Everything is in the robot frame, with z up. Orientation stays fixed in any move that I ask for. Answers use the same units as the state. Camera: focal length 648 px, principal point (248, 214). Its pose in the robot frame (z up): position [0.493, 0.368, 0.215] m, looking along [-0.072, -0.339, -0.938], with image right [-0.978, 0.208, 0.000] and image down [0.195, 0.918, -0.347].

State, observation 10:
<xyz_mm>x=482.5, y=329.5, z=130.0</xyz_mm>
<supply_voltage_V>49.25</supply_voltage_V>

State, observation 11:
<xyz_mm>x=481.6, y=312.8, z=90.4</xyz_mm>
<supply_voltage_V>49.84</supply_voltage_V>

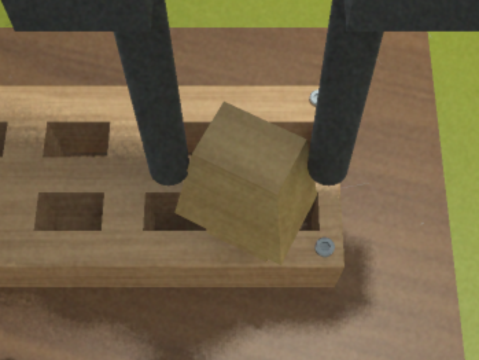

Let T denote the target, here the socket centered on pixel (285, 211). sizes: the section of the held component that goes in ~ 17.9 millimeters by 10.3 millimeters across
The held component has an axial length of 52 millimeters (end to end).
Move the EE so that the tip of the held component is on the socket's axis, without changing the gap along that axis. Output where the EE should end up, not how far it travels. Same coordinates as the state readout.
x=468.1, y=305.6, z=90.4

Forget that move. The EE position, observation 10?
x=482.5, y=329.5, z=130.0

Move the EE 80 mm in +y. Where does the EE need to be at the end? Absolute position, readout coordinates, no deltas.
x=481.6, y=392.8, z=90.4
